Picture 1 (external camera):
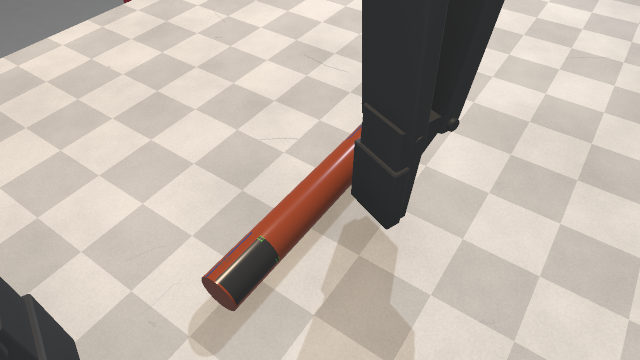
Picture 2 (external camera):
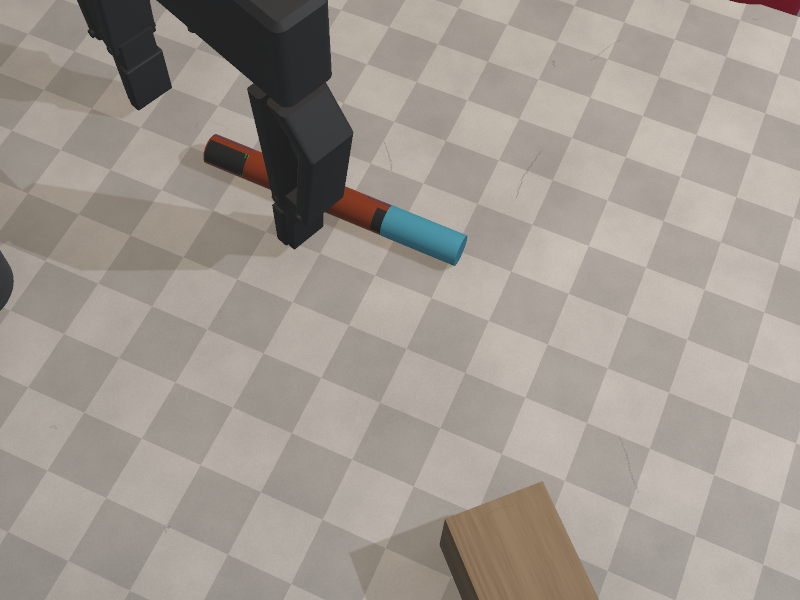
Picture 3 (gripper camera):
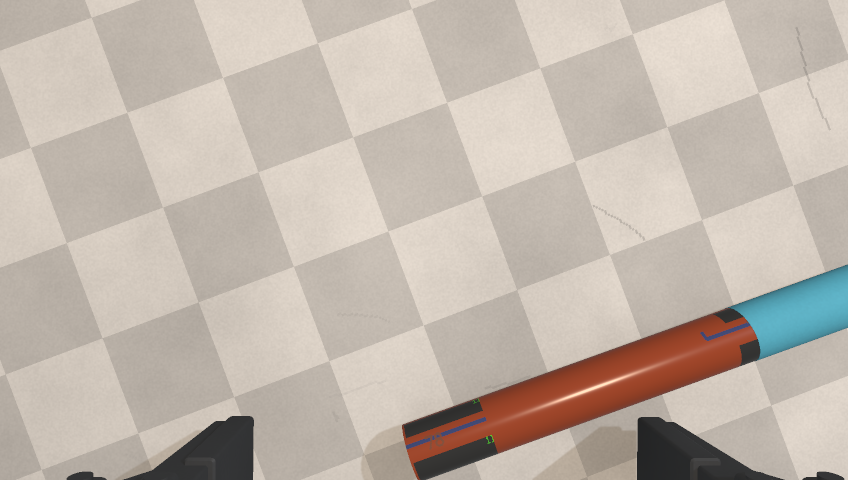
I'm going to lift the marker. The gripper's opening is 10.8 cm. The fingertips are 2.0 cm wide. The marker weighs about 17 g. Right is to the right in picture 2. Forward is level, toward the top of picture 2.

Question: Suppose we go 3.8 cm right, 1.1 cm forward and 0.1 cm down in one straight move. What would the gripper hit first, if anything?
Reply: The marker
